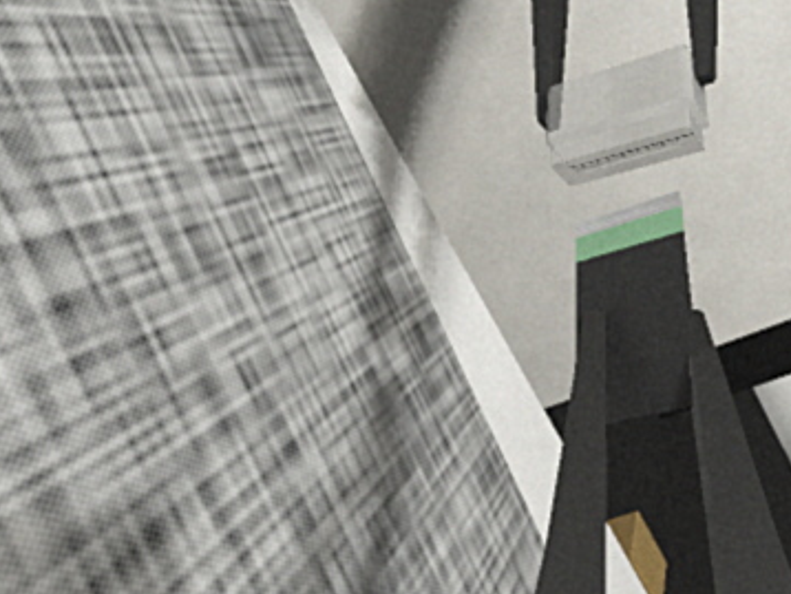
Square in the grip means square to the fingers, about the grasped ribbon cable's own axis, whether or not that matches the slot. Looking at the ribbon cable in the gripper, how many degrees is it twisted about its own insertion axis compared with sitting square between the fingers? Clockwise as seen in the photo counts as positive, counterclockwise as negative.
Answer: -27°
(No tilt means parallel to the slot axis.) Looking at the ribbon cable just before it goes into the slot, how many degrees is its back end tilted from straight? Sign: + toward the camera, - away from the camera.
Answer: +5°
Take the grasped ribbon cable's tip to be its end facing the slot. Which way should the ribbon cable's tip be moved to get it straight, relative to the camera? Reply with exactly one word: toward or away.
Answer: toward
